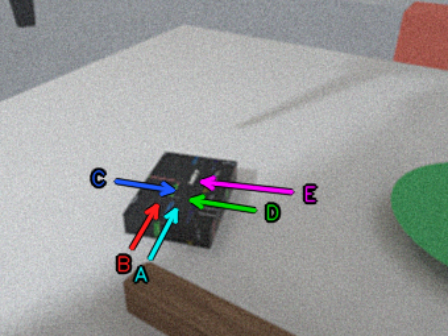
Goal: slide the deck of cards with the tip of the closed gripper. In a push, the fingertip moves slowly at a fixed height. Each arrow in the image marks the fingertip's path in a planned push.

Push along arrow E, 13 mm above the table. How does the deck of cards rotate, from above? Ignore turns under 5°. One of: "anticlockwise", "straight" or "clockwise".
anticlockwise
